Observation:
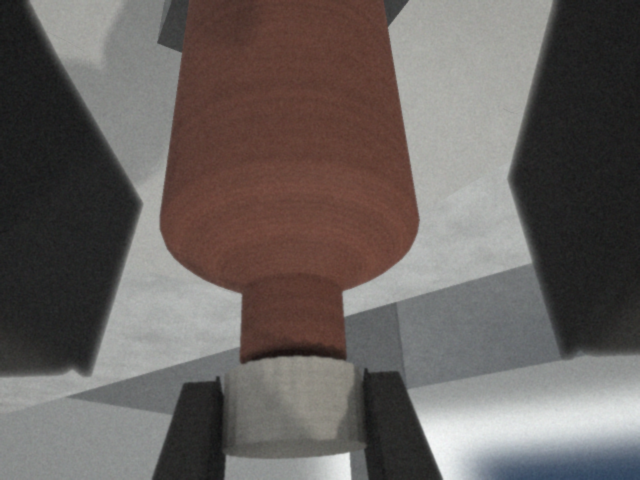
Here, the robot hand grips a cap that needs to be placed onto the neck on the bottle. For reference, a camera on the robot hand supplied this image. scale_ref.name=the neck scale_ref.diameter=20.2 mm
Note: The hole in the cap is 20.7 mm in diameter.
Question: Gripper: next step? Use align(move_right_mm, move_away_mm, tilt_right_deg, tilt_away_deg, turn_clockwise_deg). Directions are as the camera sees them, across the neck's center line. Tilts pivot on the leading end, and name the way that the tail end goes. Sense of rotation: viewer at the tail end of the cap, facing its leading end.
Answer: align(0.1, 0.0, 0, 0, 0)
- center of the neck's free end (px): (293, 362)
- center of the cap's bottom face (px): (293, 376)
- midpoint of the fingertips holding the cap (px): (293, 395)
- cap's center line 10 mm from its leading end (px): (294, 433)
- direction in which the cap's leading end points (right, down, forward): [-0.04, -0.87, 0.49]
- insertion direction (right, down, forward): [-0.04, -0.87, 0.49]
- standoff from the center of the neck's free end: 2.7 mm
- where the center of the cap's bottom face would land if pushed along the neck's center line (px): (293, 362)
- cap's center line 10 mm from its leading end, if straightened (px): (294, 433)
